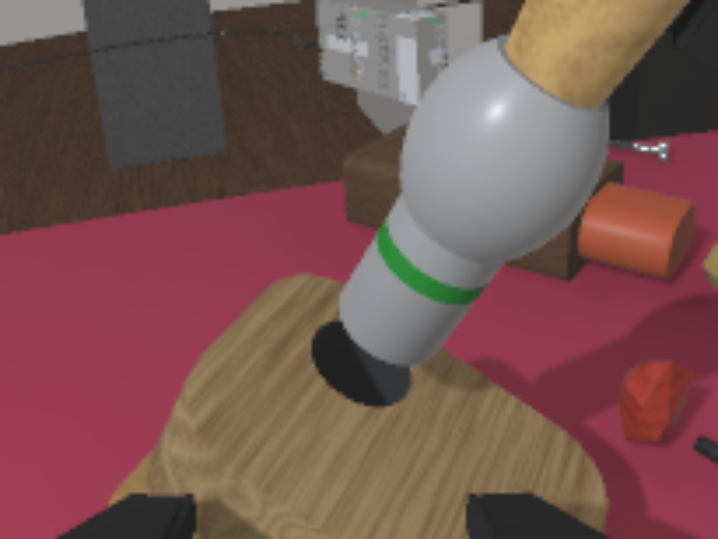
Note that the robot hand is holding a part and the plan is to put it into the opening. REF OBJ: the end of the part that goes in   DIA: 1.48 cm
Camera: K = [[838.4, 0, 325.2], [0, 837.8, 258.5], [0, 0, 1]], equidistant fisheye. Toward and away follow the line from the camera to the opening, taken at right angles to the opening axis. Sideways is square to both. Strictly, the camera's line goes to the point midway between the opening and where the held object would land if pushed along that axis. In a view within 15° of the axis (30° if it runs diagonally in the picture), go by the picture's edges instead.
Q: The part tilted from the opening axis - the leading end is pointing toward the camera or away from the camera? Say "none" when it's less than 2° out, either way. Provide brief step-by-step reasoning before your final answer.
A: If it were straight, the part would be seen about 51° from end-on
It's seen about 51° from end-on
Its tail end leans 51 - 51 = 0°
Answer: none
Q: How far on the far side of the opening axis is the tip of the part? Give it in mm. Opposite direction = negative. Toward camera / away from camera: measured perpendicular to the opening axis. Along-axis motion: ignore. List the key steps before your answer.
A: Leading end at x=388, y=323, opening at x=362, y=362
Gap along the axis ≈ 9.0 mm
Pushed straight in, it lands at x=359, y=365
Its miss has a component of 4.3 px toward the camera
Scale that way ≈ 4.81 px/mm
Offset = 4.3 / 4.81 = 0.9 mm
Answer: -0.9
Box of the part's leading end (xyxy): [339, 284, 435, 365]
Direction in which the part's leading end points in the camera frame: [-0.39, 0.69, 0.60]
